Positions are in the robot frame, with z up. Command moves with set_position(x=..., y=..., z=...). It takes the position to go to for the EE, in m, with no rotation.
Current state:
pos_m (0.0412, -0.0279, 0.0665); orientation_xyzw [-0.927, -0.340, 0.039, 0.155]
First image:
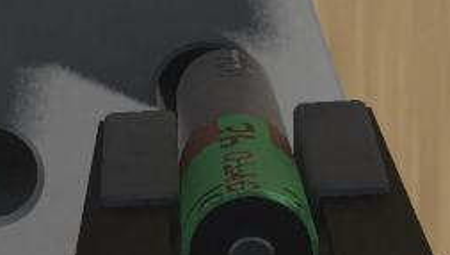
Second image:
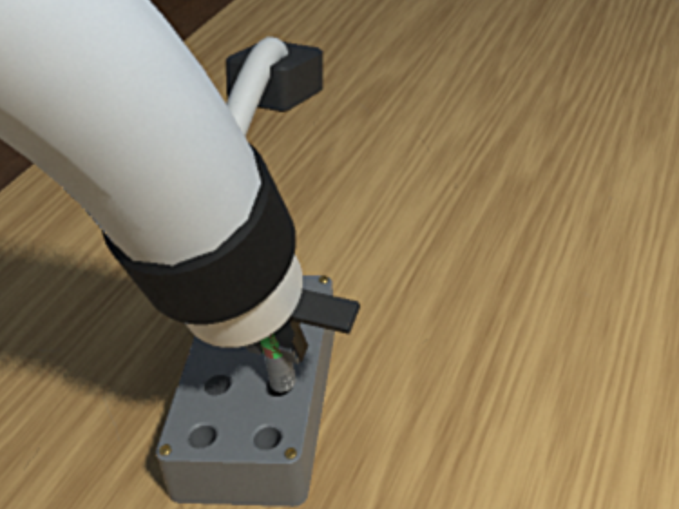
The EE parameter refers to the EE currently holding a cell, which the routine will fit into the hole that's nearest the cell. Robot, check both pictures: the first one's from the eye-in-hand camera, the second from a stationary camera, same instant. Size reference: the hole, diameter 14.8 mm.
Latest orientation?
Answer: [-0.927, -0.340, 0.039, 0.155]
